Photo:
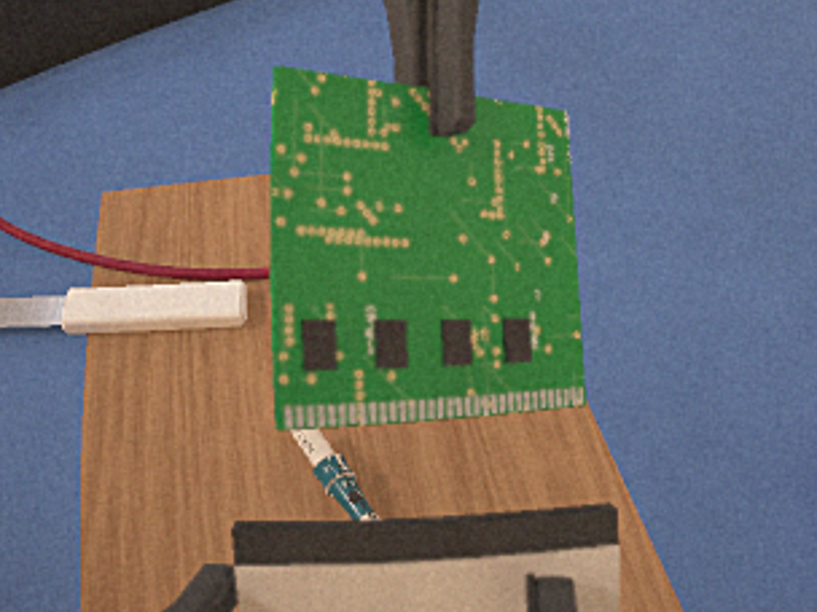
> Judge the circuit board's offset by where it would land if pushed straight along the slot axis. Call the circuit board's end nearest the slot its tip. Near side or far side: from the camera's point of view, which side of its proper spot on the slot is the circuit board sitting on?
Far side
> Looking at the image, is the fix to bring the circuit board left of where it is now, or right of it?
The fix is to bring it left.
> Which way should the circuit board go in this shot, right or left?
It should go left.
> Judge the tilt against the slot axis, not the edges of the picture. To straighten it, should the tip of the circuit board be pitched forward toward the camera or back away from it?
The tip should be pitched back away from the camera.
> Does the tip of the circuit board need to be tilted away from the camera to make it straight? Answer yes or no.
yes
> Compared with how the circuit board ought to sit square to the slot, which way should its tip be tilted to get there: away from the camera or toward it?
Away from the camera
